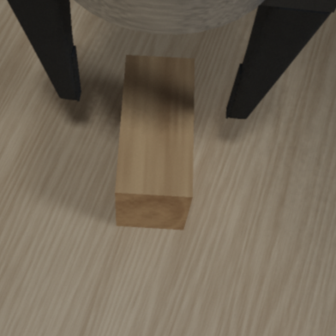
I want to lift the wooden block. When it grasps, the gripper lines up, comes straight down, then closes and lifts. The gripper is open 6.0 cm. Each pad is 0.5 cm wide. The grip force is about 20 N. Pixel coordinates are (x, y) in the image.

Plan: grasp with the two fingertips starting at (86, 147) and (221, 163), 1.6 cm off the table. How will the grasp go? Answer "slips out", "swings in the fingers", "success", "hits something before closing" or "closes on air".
success
